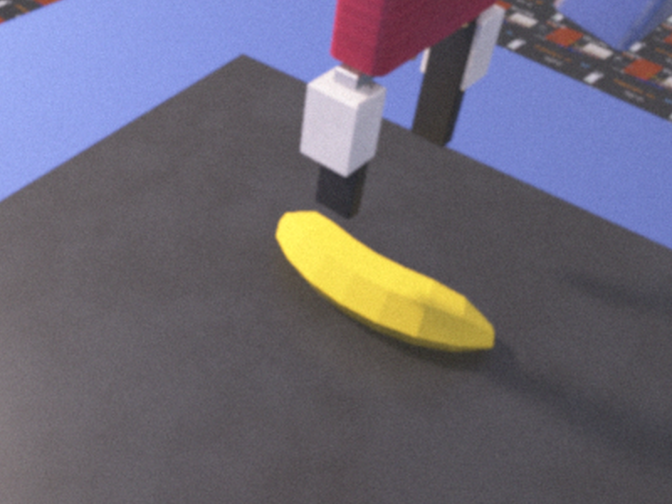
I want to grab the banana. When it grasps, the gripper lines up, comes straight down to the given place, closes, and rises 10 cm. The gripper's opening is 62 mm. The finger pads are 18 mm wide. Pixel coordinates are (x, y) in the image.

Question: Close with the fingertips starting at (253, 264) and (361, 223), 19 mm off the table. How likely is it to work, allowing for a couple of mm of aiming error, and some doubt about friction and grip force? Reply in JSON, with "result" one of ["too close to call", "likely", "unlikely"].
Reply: {"result": "too close to call"}
